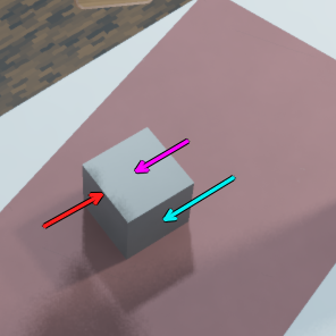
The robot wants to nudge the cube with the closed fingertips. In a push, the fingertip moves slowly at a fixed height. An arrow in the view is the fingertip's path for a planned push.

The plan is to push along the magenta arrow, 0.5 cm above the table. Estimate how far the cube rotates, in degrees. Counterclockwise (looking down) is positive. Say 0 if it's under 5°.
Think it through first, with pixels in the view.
The push goes from [187, 141] to [137, 170].
In the view, it goes mostly left.
The center of mass is at [136, 193]. Projected to the push's height, it's at [136, 209].
The push's line passes above the center of mass.
Pushing left, above the center of mass, turns it counterclockwise.
Answer: 6
